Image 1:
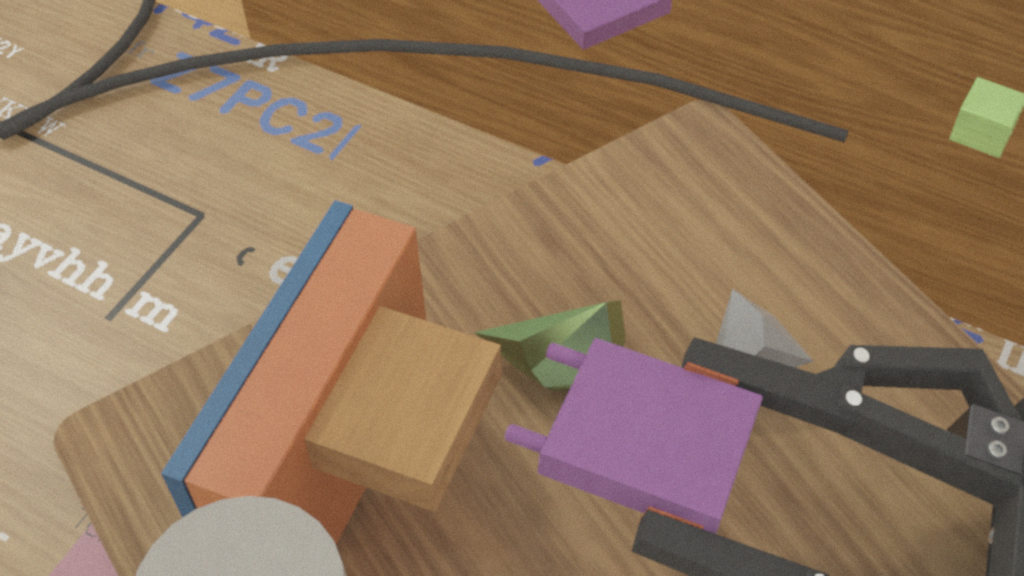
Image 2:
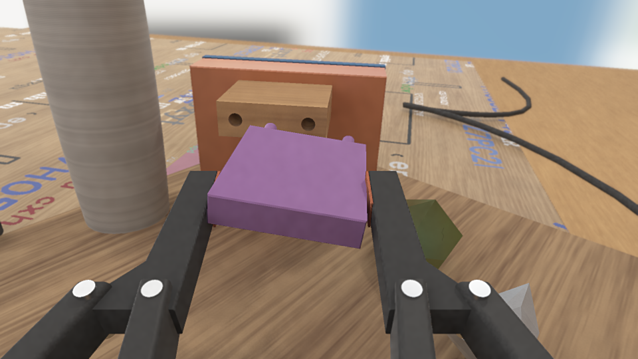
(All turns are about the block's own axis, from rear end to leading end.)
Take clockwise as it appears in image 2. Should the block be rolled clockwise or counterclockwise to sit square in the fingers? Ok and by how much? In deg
Counterclockwise, 8°
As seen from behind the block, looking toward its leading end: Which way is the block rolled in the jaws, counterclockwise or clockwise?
Clockwise
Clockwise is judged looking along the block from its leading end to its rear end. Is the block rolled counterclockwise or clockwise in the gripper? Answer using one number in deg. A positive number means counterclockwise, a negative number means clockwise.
+8
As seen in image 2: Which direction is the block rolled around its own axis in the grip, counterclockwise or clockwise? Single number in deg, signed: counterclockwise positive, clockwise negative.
-8
